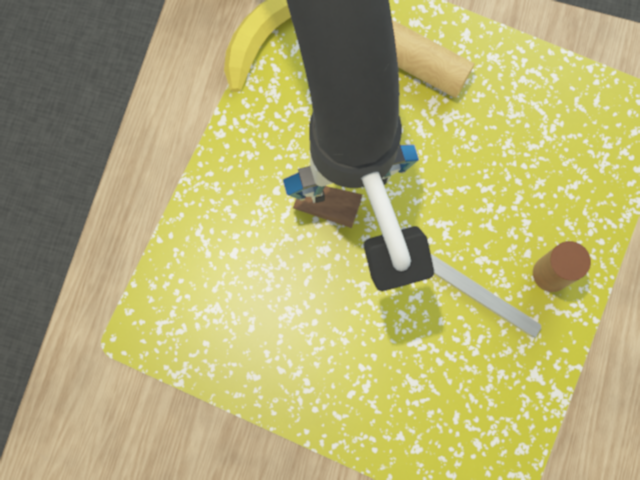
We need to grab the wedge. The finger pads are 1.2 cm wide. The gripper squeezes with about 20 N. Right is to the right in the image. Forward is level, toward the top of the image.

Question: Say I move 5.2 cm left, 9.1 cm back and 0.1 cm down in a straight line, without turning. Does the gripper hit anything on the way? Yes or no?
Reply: No
